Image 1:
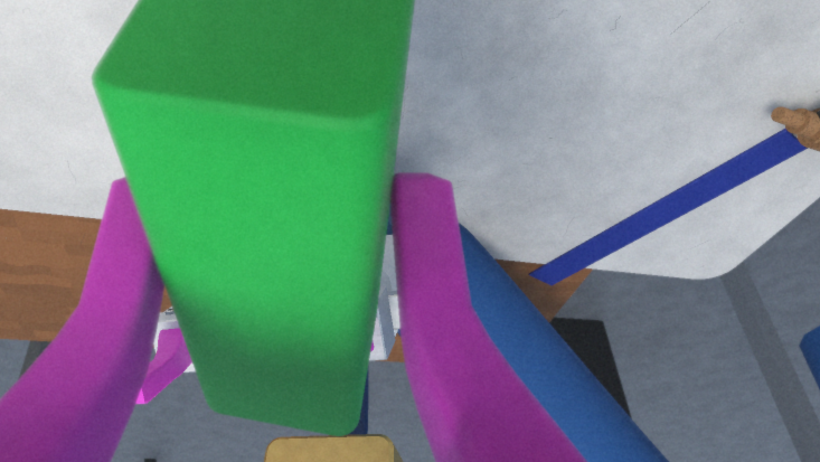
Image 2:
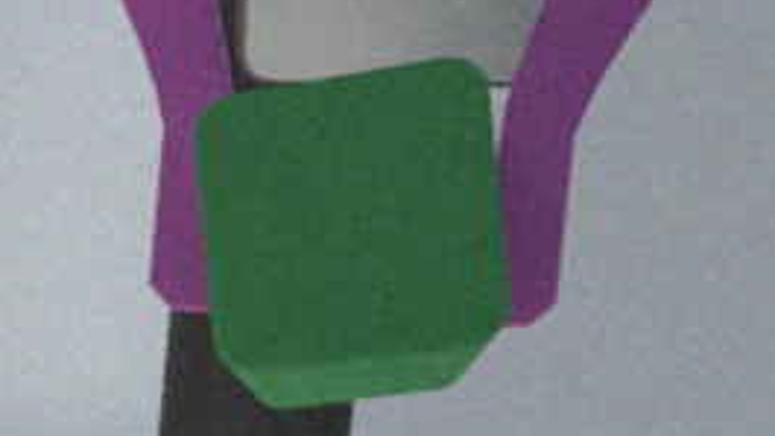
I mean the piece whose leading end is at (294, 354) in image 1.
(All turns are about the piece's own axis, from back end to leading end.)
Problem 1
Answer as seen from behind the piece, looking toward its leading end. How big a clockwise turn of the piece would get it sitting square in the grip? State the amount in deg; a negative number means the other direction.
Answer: -11

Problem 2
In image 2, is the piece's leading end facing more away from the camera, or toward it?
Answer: Toward
